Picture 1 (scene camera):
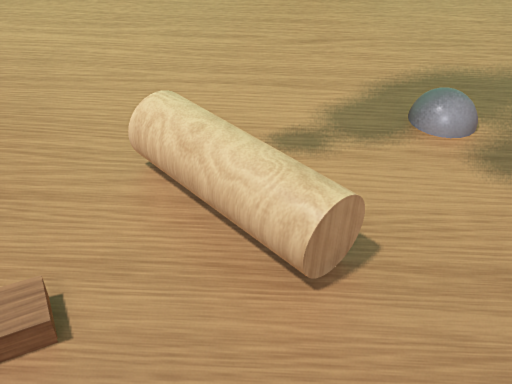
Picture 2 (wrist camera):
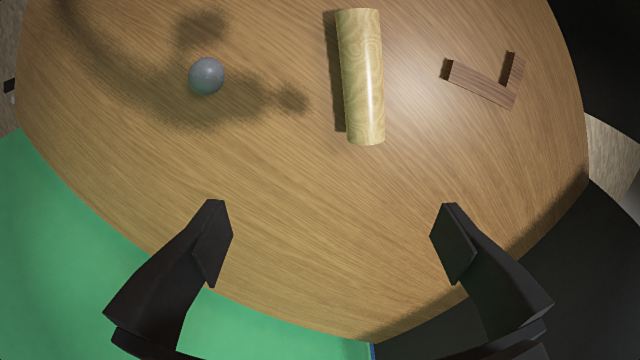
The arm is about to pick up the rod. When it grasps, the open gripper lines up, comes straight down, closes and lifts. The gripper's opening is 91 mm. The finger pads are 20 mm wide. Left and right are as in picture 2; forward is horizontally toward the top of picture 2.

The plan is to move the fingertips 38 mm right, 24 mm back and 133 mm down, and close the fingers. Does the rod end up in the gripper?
No

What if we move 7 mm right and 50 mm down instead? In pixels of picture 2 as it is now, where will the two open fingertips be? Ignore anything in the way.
(267, 165) and (413, 168)

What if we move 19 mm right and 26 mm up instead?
(261, 270) and (493, 256)

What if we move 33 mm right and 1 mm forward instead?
(306, 219) and (488, 214)

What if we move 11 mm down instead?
(236, 204) and (426, 206)
